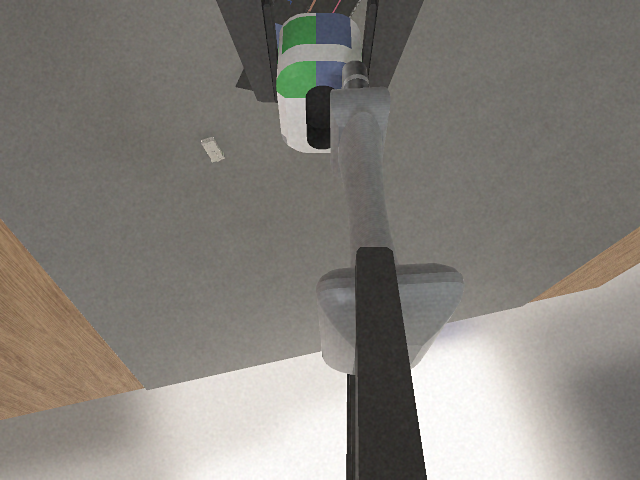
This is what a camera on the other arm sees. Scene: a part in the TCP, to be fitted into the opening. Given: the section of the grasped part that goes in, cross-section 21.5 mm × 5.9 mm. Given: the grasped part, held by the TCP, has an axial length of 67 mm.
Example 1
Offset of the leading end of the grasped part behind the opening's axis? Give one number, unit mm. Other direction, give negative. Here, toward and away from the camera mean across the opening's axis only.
-9.6
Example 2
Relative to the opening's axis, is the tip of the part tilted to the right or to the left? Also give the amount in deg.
3° left
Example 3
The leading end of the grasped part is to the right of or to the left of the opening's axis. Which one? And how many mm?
8.1 mm right
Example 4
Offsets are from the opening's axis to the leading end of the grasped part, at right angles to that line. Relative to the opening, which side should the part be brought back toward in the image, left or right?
Left
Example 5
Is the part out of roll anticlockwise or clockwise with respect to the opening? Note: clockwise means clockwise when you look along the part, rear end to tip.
anticlockwise
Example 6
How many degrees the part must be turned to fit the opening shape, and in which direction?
2° clockwise
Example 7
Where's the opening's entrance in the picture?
(322,120)
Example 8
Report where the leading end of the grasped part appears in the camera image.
(352,93)
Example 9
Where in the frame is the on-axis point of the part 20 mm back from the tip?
(360,156)
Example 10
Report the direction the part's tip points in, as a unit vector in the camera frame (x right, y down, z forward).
[-0.05, -0.88, 0.47]
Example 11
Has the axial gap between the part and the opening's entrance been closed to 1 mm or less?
yes
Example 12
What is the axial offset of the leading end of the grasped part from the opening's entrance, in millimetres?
0.3
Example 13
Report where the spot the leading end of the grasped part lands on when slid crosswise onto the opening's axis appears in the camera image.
(322,121)
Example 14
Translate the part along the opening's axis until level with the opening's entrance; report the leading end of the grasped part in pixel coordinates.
(352,92)
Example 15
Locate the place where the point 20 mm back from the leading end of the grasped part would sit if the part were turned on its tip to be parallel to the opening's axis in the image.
(355,156)
